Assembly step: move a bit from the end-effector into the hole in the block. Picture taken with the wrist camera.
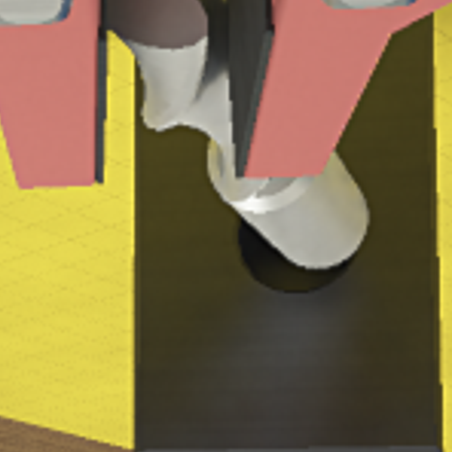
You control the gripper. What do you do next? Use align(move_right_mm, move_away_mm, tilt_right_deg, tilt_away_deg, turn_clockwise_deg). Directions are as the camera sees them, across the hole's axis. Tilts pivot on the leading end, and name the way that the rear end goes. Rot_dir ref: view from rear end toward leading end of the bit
align(-3.1, 2.1, 10, 10, 0)

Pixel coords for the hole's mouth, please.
(297,232)

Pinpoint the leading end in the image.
(321,222)

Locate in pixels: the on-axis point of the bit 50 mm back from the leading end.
(242,128)

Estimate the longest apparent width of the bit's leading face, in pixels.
79 px

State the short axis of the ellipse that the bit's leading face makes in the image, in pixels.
73 px

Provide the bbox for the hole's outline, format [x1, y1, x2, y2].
[238, 177, 356, 288]

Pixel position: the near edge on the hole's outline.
(293,288)

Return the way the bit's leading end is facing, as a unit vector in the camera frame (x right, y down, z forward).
[0.35, -0.02, 0.94]

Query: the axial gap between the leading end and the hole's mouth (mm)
9.8 mm

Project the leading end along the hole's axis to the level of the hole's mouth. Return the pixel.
(318,247)
